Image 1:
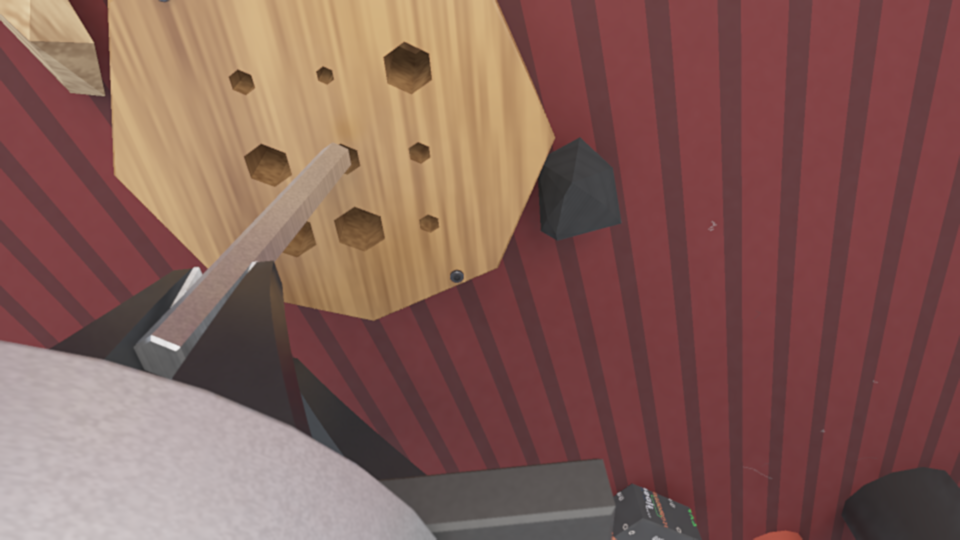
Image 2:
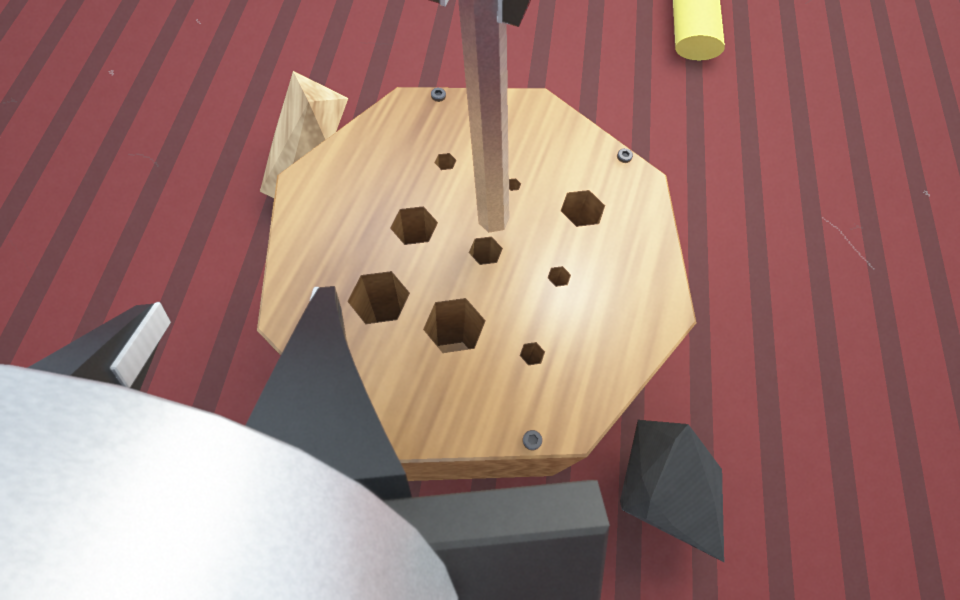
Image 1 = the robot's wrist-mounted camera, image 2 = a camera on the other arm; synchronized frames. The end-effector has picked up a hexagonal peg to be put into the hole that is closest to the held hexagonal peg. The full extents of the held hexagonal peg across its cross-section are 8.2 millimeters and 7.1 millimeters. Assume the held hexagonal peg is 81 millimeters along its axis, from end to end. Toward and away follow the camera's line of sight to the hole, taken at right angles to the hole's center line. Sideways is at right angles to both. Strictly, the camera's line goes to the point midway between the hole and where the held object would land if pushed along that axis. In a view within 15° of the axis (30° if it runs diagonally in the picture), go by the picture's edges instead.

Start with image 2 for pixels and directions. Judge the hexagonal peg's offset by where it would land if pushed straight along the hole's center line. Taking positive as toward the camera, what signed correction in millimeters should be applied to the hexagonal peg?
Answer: +4.4 mm
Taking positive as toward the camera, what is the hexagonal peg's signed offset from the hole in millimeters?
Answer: -4.4 mm
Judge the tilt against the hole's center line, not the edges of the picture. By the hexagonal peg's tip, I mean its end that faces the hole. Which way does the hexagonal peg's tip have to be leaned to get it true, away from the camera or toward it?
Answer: Away
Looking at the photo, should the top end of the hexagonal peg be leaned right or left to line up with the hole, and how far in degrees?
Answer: Right, 7°
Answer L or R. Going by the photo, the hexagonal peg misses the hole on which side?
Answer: R
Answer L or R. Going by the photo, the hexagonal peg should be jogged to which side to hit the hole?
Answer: L
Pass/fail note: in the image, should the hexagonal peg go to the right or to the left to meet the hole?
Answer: To the left
